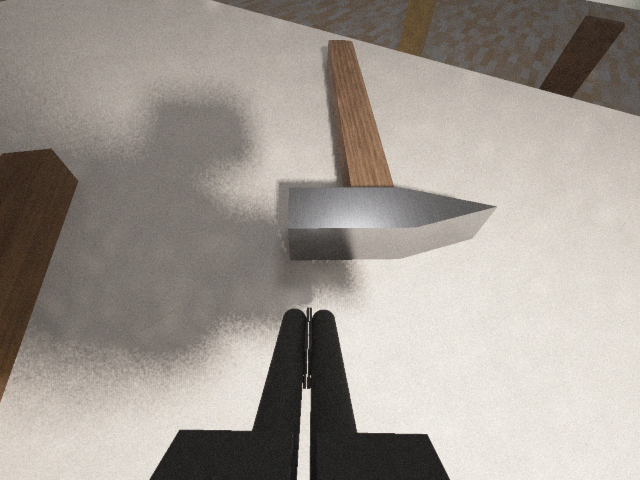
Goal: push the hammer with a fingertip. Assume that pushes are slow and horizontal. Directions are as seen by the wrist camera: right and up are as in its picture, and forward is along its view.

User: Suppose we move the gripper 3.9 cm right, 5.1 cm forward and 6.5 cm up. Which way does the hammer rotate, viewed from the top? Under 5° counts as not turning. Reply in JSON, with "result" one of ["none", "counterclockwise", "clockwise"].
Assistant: {"result": "none"}

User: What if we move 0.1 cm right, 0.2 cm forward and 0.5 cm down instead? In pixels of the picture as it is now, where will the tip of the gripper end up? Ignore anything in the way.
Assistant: (312, 331)

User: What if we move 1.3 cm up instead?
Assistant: (309, 292)
